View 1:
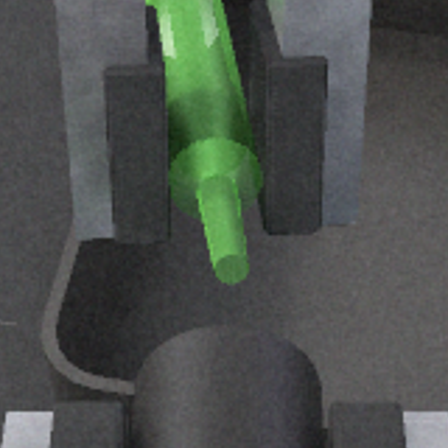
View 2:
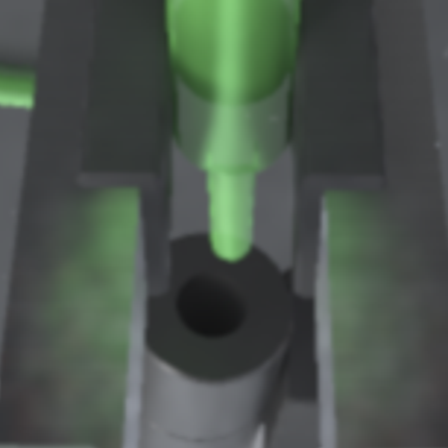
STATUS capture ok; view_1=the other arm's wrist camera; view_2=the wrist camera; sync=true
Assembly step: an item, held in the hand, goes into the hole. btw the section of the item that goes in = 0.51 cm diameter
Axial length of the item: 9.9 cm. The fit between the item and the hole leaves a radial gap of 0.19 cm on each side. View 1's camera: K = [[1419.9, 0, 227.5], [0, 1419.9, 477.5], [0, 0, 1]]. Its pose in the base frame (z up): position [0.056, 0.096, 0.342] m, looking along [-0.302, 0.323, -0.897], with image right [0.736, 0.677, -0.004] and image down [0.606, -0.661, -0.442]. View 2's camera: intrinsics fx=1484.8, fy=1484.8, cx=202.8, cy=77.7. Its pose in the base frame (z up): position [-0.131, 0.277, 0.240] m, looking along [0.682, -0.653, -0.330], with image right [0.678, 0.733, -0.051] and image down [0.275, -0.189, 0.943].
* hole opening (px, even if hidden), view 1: x=227, y=392
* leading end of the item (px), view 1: x=231, y=269
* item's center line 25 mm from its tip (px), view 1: x=212, y=163
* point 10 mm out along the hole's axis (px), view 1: x=227, y=330
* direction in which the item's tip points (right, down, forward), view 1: [0.10, 0.66, -0.74]
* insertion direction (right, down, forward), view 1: [0.00, 0.75, -0.66]
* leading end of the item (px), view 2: x=231, y=243
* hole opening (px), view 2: x=211, y=304
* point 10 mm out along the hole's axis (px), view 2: x=219, y=267
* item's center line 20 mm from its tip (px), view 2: x=232, y=131
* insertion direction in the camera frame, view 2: [-0.09, 0.56, 0.82]
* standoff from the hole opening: 19.0 mm
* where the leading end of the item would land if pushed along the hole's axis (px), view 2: x=215, y=316
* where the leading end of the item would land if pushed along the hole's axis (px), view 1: x=231, y=382
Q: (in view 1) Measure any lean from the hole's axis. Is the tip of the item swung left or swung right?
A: It's swung right.
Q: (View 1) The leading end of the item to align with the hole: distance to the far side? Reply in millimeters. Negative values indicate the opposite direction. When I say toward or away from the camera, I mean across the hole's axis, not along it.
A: 1.5
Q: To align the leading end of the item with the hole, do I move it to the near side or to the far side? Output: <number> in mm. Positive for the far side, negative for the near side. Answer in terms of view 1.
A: 1.5
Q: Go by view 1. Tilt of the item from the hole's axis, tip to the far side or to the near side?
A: near side
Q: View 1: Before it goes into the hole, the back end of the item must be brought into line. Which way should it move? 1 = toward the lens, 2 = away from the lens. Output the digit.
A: 1
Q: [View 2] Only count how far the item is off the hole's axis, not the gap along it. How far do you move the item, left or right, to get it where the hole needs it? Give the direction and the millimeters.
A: 0.7 mm left
